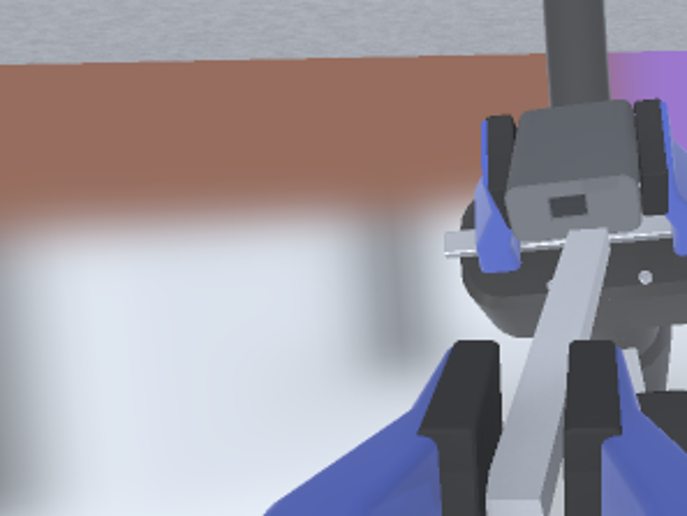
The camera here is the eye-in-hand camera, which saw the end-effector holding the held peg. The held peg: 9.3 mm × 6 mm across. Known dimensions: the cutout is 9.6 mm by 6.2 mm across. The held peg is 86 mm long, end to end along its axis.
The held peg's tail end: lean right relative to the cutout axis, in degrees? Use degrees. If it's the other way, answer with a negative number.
-7.2
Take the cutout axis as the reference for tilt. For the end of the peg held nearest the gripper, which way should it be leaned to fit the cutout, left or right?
right
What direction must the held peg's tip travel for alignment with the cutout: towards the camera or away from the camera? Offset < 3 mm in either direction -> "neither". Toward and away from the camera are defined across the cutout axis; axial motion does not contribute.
away
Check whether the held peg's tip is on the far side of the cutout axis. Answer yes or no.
no
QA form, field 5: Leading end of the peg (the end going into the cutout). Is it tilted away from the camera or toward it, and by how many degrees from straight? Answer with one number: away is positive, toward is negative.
6.2°
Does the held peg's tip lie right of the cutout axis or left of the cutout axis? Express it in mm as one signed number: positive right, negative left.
+6
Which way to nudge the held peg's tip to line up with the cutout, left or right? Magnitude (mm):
6 mm left
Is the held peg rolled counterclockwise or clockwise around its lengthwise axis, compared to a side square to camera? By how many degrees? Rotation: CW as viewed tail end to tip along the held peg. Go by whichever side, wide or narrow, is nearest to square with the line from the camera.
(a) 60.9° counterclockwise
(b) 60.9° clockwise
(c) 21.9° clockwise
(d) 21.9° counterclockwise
d
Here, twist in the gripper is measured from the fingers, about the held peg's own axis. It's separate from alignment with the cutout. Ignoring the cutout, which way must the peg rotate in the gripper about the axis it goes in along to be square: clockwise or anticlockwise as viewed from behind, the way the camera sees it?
clockwise
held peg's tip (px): [589, 240]
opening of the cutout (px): [568, 207]
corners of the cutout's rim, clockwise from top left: [548, 199], [584, 195], [587, 215], [552, 218]
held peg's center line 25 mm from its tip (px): [574, 296]
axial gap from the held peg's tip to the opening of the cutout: 20 mm
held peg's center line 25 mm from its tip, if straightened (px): [588, 307]
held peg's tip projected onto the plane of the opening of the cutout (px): [591, 194]
